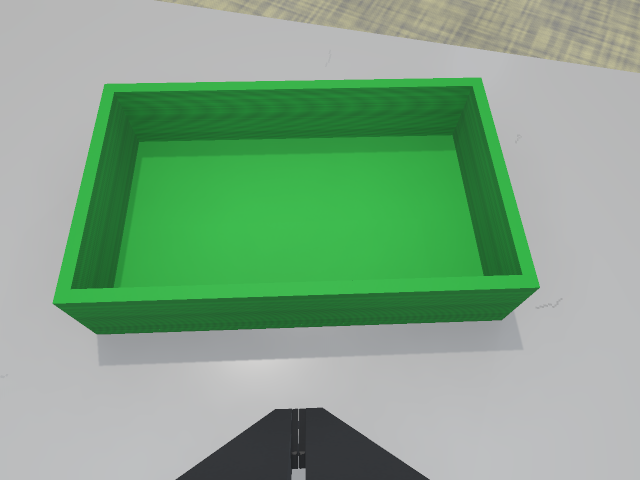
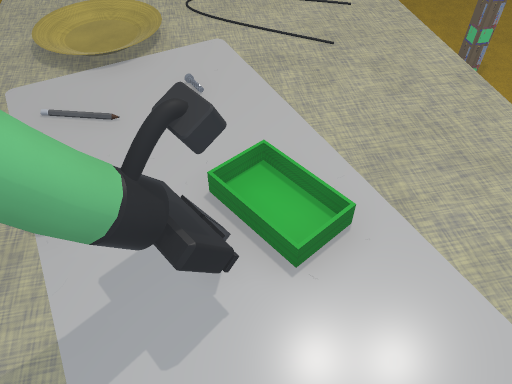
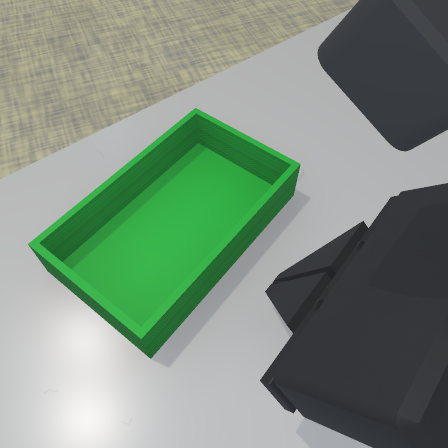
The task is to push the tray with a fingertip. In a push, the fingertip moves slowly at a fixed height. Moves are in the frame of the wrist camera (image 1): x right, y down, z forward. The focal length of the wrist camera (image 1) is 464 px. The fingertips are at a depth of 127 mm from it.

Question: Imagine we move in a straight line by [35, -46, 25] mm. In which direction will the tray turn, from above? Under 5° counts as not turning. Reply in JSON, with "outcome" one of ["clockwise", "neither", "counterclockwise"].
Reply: {"outcome": "counterclockwise"}

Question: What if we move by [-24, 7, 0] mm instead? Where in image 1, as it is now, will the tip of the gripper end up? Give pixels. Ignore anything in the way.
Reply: [210, 441]

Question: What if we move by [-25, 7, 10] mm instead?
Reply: [216, 427]
